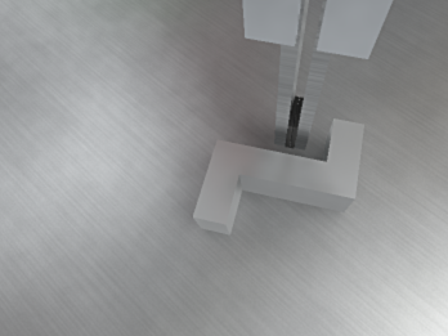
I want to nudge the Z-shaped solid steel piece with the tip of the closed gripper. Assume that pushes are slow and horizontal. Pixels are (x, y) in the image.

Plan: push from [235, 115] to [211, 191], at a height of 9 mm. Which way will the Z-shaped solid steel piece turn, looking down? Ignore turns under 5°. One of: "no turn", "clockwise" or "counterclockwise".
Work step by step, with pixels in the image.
In the image, it goes mostly down.
The center of mass is at [282, 176].
The push's line passes left of the center of mass.
Pushing down, left of the center of mass, turns it counterclockwise.
Answer: counterclockwise
